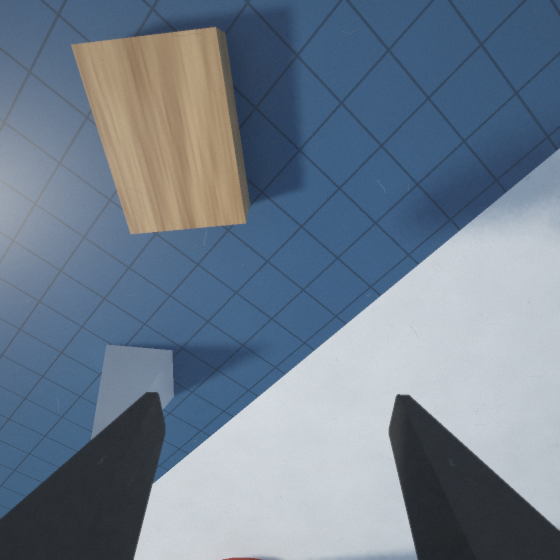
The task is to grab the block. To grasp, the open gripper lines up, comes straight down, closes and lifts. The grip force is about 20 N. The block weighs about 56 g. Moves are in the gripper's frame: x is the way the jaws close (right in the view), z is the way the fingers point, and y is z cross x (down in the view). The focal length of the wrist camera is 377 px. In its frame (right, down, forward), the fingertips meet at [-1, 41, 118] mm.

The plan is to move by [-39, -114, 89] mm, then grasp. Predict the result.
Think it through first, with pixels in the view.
Open fingertips: [78, 2] and [273, 5]
Their height above the table: 8 mm
Way in: clear.
The fingers overlap it by 17 mm from their tips.
They only catch its edge, so the first finger pushes it aside.
Answer: A finger catches its edge, and pushes it aside.
